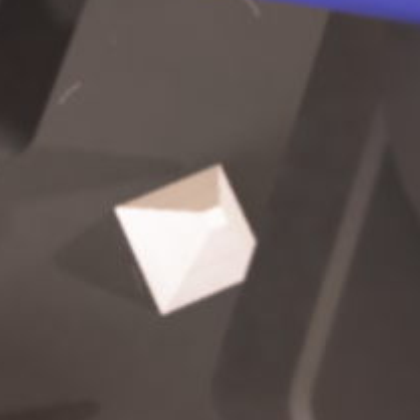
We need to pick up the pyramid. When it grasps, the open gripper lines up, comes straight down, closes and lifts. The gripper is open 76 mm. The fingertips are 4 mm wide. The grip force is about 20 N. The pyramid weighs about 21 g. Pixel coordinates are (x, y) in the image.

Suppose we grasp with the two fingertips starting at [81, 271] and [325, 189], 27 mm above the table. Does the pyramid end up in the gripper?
Yes
